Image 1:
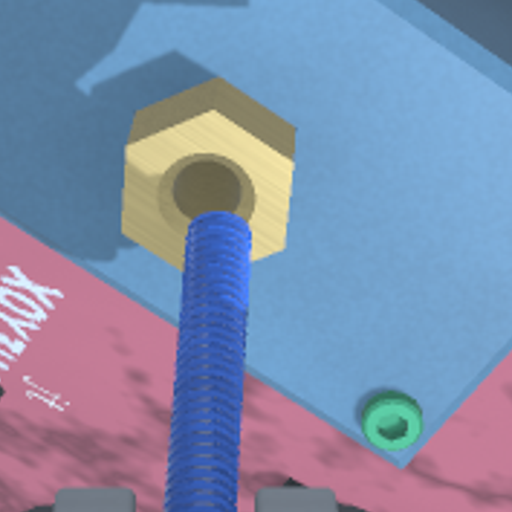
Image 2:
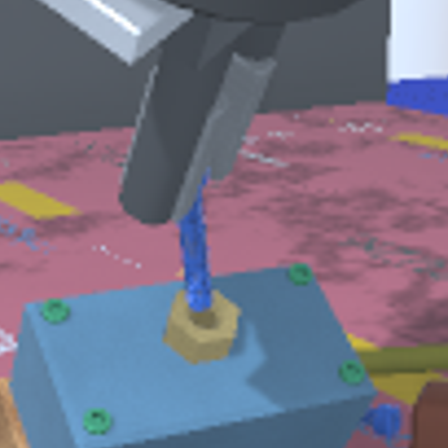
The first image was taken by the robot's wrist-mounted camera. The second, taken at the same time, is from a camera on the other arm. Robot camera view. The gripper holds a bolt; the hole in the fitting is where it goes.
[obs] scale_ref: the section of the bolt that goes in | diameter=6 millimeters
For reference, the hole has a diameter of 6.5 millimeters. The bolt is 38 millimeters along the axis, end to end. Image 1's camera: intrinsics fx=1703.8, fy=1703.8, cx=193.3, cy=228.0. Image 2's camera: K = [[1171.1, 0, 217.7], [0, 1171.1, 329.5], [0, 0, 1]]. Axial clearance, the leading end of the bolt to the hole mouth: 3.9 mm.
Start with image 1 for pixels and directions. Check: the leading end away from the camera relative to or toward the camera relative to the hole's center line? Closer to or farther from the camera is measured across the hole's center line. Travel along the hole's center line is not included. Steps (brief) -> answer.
Image 1: leading end at (219, 231), hole at (206, 198)
Image 2: leading end at (200, 303), hole at (205, 314)
Let g be the gap along the axis, d the offset away from image 1's camera, and s the offset to the right in image 1
s ≈ 1.6 mm
In image 1 it looks 2.7 mm out along the axis: 0.43 g + 0.9 d - 0.01 s = 2.7
In image 2 it looks 1.9 mm out along the axis: 0.66 g + 0.33 d - 0.67 s = 1.9
Solving: g = 3.9 mm, d = 1.1 mm
Answer: away

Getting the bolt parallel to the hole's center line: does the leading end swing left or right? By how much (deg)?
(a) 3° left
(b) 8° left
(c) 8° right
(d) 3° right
d

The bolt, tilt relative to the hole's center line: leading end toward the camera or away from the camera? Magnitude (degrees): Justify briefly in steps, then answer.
Leading end at (219, 231)
20 mm back along its center line: (206, 411)
If it were straight, that would be at (204, 341)
The difference has a component of 77.3 px away from the camera
At about 10.53 px/mm, that's 77.3 / 10.53 = 7.3 mm
Its back end leans asin(7.3 / 20) = 21° that way, so its leading end points toward the camera
Answer: toward, 21°
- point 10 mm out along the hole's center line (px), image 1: (198, 247)
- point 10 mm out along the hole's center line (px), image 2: (215, 286)
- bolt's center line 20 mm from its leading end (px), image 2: (192, 231)
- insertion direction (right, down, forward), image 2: [-0.24, 0.61, 0.75]
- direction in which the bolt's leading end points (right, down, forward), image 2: [0.08, 0.77, 0.63]
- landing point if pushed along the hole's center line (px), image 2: (196, 314)
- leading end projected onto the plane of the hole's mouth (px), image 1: (222, 212)
